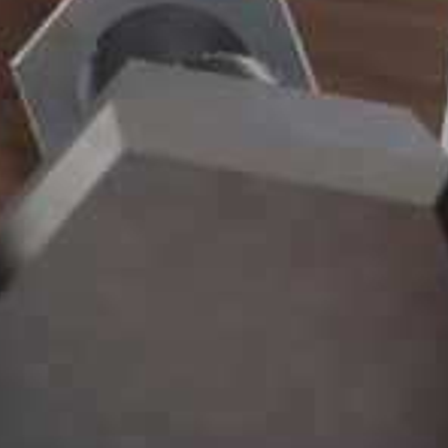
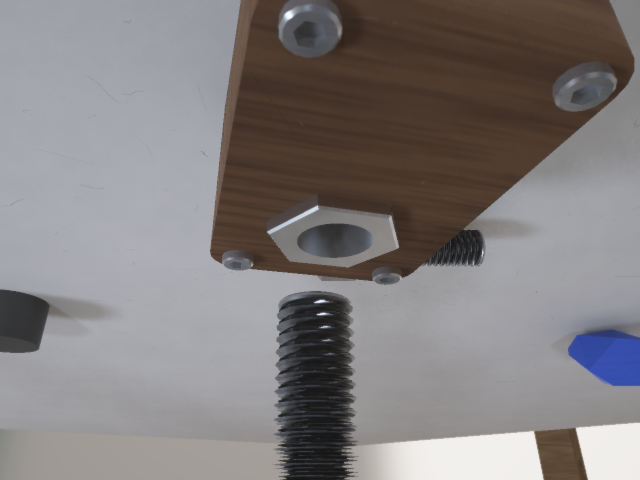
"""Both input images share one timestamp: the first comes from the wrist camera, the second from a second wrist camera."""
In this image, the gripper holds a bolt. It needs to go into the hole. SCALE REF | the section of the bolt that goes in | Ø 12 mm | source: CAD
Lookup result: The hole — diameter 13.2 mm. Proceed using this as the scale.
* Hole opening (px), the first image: [169, 94]
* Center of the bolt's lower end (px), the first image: [221, 142]
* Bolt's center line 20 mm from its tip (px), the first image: [223, 213]
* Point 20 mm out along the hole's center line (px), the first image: [159, 143]
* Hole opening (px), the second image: [335, 241]
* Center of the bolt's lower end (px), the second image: [314, 303]
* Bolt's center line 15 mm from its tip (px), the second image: [315, 403]
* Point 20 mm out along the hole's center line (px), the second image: [338, 358]
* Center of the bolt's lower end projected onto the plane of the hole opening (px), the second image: [314, 237]
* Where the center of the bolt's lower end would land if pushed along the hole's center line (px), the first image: [220, 113]
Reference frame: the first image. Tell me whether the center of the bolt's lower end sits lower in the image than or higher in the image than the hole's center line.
Lower
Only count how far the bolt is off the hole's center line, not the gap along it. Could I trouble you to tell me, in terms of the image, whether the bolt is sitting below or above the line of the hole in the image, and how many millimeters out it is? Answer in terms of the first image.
Below, 1 mm
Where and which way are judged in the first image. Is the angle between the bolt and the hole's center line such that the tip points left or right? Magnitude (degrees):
0 degrees
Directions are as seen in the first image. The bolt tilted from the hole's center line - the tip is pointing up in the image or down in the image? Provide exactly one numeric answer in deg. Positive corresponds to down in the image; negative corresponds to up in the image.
0
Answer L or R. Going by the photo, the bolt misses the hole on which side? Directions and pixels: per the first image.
R
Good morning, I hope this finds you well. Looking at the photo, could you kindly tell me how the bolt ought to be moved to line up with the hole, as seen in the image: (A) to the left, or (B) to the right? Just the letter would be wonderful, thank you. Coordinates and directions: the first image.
A
